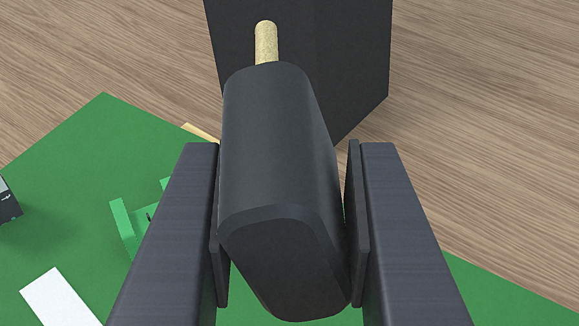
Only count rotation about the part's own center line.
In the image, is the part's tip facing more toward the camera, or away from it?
Away

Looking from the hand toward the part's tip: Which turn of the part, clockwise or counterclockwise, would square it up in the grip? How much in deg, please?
Clockwise, 17 degrees

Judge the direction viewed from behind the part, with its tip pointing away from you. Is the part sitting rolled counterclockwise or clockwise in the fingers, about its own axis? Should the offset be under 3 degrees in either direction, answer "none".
Counterclockwise
